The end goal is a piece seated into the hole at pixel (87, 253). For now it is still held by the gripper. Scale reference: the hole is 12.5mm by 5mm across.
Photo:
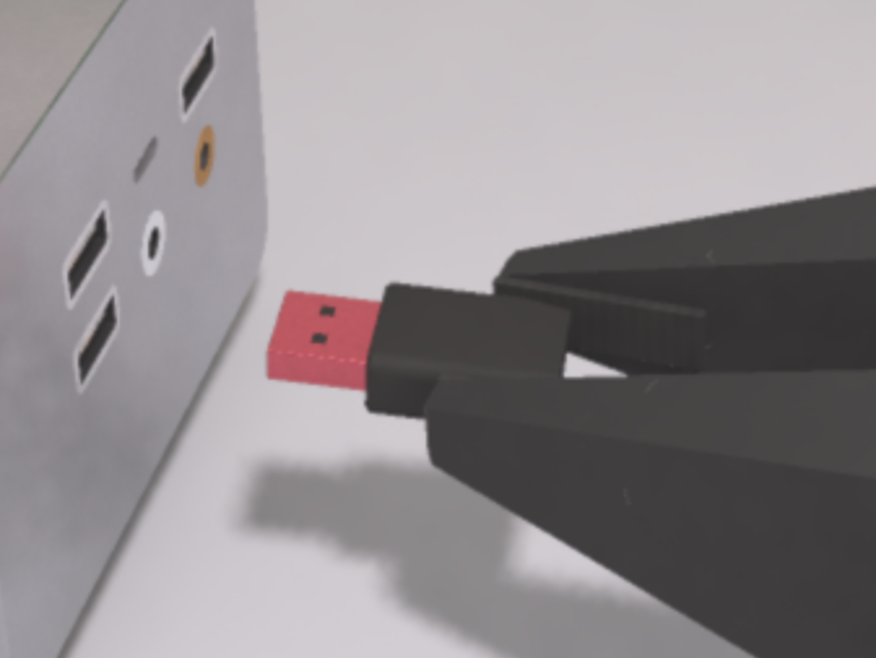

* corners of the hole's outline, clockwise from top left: [104, 206], [107, 240], [70, 301], [66, 267]

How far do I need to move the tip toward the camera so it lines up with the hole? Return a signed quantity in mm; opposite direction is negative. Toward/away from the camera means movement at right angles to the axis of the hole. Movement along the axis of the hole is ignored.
9

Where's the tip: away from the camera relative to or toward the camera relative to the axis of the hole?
away

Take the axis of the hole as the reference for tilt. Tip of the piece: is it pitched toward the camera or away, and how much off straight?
Toward, 7°
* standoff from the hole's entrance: 22 mm
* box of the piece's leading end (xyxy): [266, 288, 285, 380]
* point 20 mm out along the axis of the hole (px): [248, 277]

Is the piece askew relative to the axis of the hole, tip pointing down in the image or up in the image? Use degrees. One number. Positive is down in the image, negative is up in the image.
1
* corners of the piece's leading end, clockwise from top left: [285, 288], [285, 317], [266, 380], [266, 350]

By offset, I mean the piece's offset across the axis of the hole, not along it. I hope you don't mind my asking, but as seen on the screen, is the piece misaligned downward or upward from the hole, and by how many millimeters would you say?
Downward, 6 mm

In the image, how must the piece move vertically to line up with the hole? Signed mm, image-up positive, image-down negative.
+6 mm
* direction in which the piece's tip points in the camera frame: [-0.98, -0.11, 0.14]
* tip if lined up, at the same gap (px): [263, 279]
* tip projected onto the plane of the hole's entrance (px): [104, 307]
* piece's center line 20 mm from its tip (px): [442, 354]
